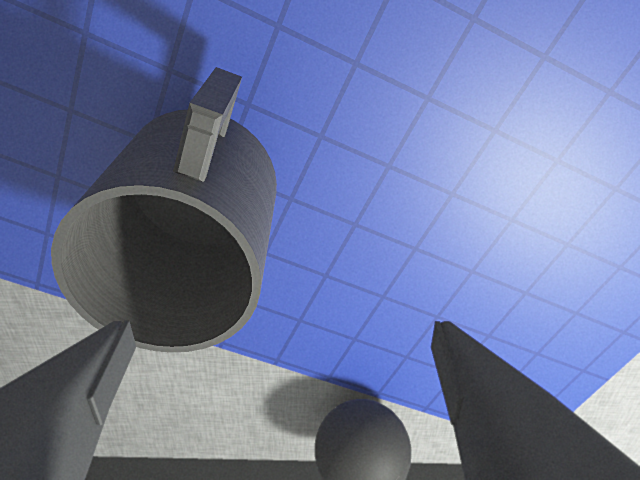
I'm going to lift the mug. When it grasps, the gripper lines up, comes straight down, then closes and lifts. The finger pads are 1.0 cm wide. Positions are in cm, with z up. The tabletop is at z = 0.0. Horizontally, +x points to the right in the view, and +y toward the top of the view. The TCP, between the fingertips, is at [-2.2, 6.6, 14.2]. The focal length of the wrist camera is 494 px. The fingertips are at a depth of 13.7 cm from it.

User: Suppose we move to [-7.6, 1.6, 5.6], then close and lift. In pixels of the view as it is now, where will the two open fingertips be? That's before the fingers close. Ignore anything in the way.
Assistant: [99, 287] and [272, 287]

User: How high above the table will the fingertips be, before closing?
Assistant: 5.6 cm

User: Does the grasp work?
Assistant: Yes.

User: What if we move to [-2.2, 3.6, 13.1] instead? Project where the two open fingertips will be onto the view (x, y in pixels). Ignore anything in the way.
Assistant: [162, 378] and [414, 378]

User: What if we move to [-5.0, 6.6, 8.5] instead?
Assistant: [106, 227] and [327, 228]

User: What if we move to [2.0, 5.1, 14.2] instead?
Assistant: [285, 370] and [568, 370]

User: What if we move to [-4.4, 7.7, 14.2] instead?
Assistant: [43, 302] and [356, 302]

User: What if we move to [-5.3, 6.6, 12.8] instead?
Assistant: [44, 301] and [319, 301]

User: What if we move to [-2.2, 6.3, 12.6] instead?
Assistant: [151, 306] and [421, 306]
